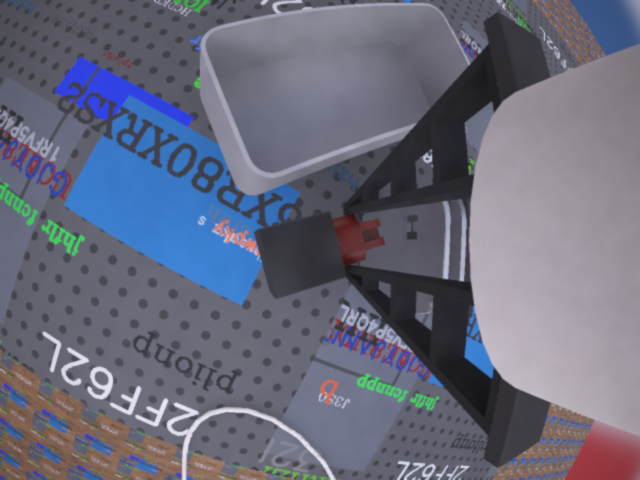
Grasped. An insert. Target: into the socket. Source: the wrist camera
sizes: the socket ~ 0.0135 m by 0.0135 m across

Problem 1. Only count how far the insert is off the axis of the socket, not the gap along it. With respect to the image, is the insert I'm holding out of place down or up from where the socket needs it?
down
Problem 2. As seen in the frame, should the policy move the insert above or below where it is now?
Above
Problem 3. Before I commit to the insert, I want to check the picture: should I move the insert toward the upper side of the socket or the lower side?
Move it toward the upper side in the picture.
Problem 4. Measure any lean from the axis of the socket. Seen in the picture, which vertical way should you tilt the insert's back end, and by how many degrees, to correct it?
Up, 17°
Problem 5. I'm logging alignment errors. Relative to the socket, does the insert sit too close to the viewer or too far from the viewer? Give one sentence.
It sits too close to the viewer.
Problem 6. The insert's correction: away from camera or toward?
Away from the camera.
